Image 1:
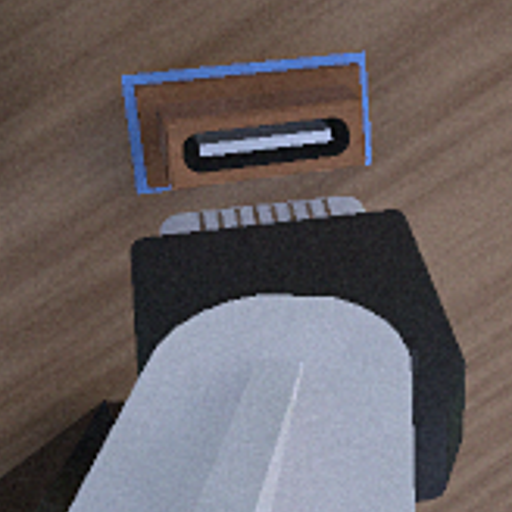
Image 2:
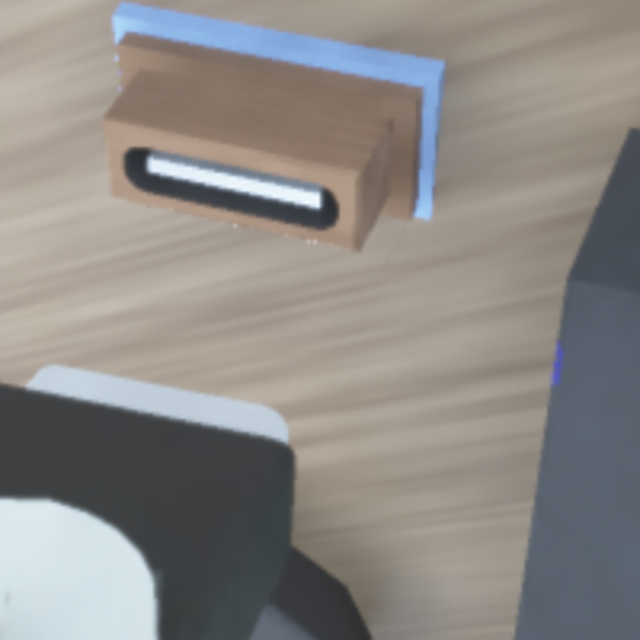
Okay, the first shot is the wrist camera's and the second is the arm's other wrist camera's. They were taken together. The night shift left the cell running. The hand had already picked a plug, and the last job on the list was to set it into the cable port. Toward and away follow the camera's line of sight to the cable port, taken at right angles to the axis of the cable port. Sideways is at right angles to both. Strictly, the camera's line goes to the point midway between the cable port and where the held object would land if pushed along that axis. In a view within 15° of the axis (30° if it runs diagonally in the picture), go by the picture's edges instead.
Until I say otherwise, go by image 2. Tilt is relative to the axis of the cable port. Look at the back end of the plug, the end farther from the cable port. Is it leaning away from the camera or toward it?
Toward it

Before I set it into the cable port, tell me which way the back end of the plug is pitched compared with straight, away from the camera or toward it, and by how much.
Toward the camera by 13°

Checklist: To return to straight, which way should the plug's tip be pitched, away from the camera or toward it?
The tip should be pitched 13° toward the camera.

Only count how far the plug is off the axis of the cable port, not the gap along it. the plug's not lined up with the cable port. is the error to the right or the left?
to the right

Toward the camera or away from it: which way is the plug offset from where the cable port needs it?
Toward

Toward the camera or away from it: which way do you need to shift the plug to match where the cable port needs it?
Away
